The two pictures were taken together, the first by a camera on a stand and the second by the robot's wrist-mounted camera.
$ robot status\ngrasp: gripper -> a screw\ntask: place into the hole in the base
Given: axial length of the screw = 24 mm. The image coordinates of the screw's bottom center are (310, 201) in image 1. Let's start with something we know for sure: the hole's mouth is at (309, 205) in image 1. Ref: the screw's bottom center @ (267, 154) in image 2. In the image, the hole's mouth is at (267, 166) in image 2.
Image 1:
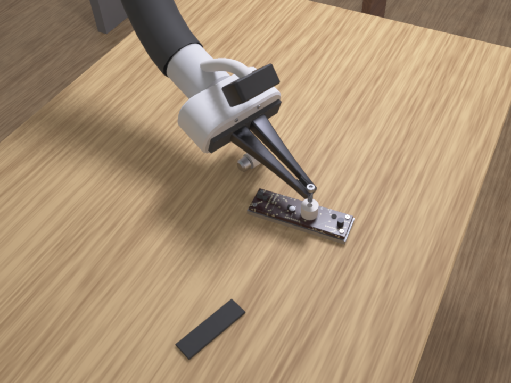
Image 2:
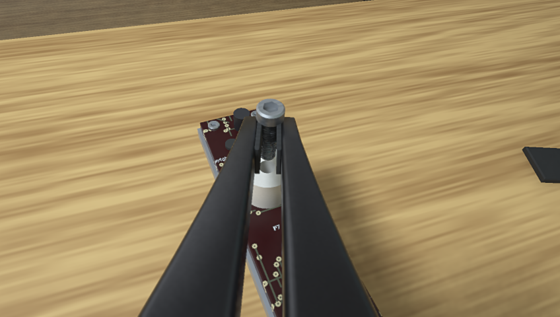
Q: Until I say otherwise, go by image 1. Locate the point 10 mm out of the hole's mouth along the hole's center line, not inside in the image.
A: (310, 199)
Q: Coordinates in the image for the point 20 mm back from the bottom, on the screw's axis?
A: (310, 189)
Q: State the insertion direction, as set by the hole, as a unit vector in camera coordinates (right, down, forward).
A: [0.03, 0.67, 0.74]
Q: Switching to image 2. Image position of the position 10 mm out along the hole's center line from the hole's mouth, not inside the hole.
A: (267, 149)
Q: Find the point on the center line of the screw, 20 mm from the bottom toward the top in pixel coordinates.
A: (270, 115)
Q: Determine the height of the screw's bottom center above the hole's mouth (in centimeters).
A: 0.7 cm
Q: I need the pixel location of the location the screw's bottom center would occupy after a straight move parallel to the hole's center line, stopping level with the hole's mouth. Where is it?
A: (267, 166)
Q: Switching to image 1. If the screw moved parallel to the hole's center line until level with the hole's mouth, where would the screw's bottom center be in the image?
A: (309, 205)
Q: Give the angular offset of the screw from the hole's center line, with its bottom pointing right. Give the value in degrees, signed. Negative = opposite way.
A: 0
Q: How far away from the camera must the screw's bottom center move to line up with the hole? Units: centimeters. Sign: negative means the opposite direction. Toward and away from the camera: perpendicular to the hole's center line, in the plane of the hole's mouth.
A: 0.0
